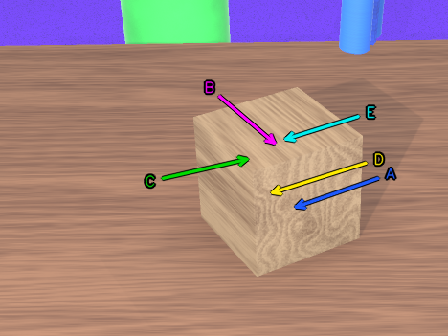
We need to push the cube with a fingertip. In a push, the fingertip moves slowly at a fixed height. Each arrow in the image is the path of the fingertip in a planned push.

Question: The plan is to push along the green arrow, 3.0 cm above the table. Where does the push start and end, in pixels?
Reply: From (162, 178) to (246, 159)

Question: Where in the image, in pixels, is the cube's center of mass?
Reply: (277, 178)

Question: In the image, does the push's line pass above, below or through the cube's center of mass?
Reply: Above it

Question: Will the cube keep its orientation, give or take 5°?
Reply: No
